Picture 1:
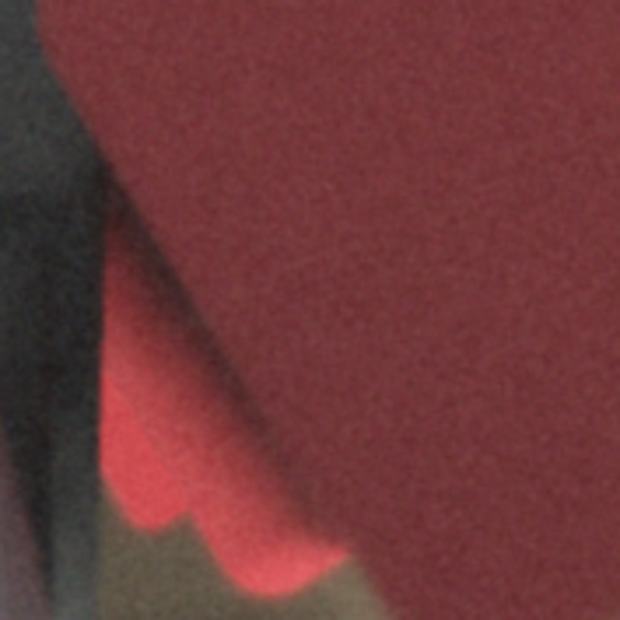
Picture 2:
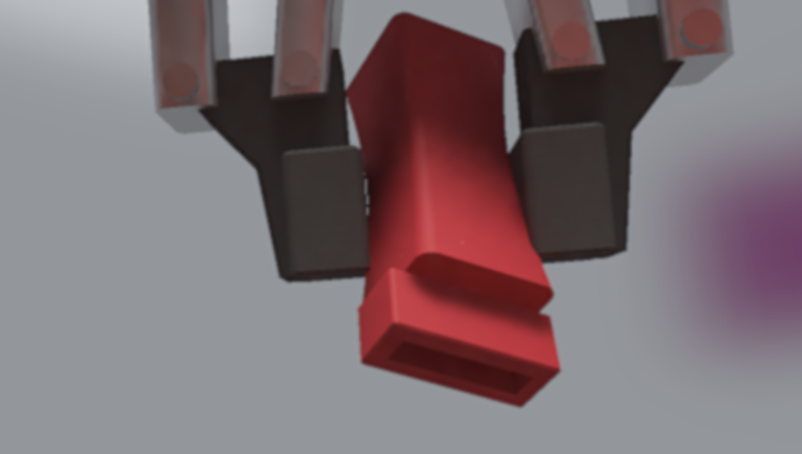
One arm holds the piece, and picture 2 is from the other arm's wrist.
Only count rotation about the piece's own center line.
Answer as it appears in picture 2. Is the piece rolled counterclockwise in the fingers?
No
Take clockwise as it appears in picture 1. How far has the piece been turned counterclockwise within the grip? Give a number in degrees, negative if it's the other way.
31
